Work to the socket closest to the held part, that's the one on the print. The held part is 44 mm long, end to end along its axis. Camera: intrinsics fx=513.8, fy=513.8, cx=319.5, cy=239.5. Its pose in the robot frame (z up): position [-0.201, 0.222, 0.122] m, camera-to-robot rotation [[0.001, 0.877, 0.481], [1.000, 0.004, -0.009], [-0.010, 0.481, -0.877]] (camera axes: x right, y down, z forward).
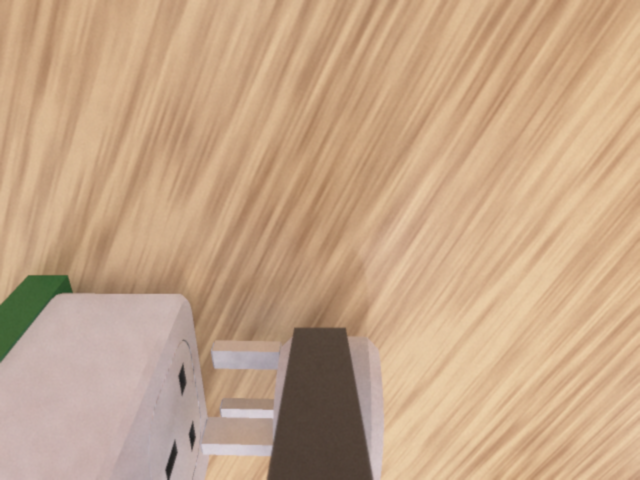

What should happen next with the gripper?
Twist the held part 2.4 degrees clockwise, as seen from its tail end. Shift the held part 6.3 mm toward the bottom of the picture and 3.4 mm further from the camera. Then slide it straight in.

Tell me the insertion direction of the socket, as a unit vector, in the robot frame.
[0.00, -1.00, 0.00]

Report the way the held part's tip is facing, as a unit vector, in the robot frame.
[0.00, -1.00, -0.02]

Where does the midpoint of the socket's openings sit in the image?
(179, 436)

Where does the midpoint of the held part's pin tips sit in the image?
(210, 411)

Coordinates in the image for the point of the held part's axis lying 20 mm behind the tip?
(286, 412)

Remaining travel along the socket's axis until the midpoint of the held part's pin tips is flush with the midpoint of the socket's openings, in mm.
8.4 mm

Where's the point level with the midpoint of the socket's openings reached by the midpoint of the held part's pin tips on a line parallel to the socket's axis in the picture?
(178, 410)

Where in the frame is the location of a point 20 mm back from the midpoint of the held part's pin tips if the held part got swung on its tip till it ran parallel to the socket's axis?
(286, 411)

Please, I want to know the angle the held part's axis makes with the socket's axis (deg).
1.1

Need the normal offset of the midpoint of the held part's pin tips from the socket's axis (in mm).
7.2
